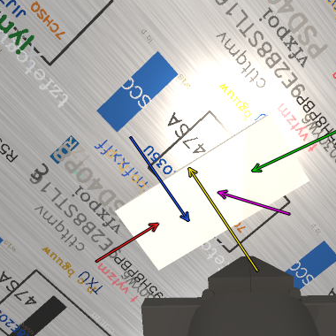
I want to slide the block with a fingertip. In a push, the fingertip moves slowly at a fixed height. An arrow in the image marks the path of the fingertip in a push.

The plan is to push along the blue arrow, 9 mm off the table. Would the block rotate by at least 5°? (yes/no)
yes
